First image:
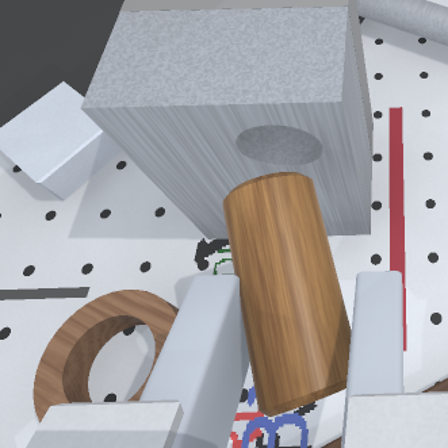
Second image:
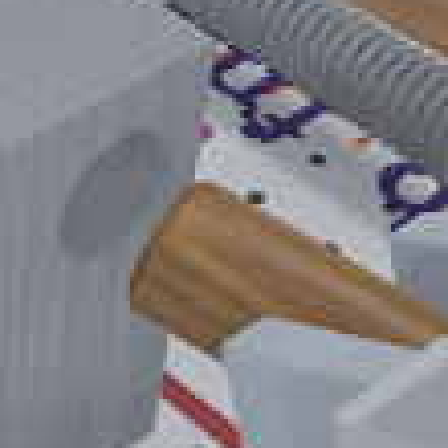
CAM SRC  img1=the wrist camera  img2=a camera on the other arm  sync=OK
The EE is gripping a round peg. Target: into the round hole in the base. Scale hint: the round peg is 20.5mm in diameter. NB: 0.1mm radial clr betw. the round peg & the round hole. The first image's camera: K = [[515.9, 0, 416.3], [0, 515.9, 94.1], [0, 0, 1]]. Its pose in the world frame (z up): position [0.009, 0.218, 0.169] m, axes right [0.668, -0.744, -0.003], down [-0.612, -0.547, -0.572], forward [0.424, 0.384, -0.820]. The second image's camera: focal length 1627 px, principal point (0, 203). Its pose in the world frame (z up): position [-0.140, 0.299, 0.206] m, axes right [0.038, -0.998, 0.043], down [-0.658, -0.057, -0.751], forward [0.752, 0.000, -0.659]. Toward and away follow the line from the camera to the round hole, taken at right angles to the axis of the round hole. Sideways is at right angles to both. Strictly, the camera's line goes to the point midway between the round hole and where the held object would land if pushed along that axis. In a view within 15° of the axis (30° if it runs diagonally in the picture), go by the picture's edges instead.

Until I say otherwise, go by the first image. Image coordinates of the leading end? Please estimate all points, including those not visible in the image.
(267, 187)
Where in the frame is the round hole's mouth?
(280, 147)
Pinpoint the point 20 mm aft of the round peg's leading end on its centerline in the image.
(286, 273)
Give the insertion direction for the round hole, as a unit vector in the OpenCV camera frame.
[-0.03, -0.82, 0.57]
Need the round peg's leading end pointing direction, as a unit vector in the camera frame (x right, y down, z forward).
[-0.32, -0.86, 0.40]
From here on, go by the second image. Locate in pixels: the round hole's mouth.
(114, 195)
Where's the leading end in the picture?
(161, 239)
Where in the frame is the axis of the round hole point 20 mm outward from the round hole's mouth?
(220, 273)
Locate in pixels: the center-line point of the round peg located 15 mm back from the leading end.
(258, 296)
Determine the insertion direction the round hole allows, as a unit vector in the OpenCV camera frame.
[-0.66, -0.52, 0.55]
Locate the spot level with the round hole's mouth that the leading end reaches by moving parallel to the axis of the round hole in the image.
(107, 199)
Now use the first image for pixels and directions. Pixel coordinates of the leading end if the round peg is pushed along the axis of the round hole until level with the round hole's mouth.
(273, 147)
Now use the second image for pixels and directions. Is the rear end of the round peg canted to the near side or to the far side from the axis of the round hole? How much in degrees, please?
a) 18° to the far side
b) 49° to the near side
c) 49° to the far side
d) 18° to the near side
a
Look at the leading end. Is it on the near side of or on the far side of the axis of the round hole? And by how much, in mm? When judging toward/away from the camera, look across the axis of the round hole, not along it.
1.0 mm to the near side
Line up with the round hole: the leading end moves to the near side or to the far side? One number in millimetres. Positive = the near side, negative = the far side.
-1.0
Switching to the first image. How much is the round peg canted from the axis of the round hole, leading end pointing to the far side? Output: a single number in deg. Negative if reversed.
-5
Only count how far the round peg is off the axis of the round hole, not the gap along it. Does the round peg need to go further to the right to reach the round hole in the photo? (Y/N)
Y
